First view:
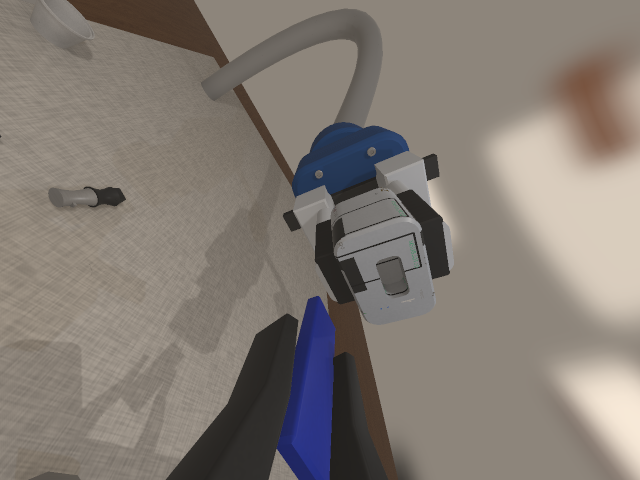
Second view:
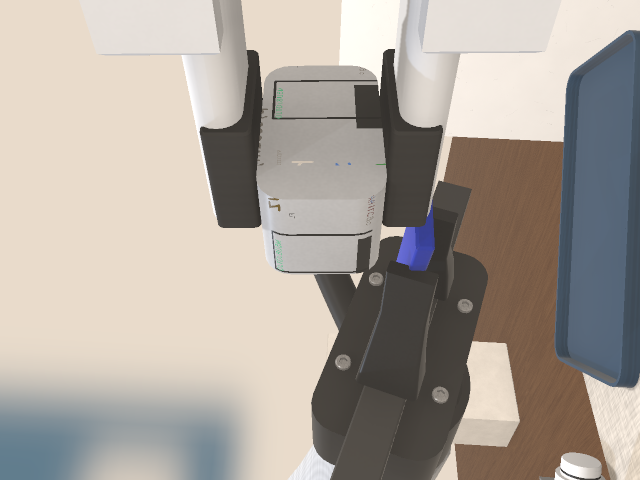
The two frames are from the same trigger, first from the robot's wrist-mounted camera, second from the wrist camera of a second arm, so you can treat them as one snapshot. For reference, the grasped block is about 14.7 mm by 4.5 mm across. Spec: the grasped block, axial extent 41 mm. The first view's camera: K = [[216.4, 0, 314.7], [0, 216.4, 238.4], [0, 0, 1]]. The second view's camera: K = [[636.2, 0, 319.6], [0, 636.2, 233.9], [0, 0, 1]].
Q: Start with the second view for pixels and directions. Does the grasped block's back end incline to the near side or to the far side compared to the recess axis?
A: Far side
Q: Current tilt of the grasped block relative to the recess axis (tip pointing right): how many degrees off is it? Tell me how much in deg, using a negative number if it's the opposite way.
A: +2
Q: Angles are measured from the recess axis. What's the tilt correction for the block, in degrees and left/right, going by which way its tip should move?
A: 2° left
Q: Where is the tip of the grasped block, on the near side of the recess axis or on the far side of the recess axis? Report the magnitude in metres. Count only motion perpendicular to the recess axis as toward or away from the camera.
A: Near side, 0.0013 m
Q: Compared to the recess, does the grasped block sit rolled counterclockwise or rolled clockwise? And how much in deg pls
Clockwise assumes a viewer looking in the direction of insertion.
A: Counterclockwise, 2°
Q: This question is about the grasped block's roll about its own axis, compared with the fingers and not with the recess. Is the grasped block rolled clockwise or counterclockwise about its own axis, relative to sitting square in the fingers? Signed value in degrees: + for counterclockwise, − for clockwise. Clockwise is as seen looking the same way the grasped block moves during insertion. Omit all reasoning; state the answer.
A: -20
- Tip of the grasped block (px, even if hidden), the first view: (321, 313)
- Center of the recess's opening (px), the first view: (393, 278)
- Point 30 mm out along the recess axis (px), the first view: (436, 381)
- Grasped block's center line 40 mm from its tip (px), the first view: (301, 461)
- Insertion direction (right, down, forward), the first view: [0.02, -0.53, 0.85]
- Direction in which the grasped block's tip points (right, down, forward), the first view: [0.12, -0.32, 0.94]
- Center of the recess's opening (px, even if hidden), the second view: (315, 203)
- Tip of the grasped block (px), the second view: (424, 221)
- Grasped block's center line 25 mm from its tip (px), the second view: (411, 261)
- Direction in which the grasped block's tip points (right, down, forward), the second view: [0.00, -0.42, -0.91]
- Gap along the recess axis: 0.0021 m
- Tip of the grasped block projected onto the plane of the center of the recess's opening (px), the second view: (425, 215)
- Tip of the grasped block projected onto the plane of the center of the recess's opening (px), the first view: (321, 308)
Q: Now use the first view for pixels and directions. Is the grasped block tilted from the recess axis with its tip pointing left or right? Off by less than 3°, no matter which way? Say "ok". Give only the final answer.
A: ok
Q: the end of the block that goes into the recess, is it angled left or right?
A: right
